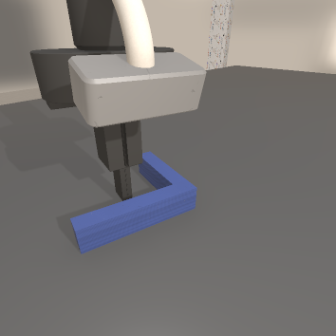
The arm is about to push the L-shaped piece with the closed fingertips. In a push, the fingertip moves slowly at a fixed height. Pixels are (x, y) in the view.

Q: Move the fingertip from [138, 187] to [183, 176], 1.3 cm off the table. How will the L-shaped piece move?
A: It slides, and turns clockwise by about 10° (seen from above).
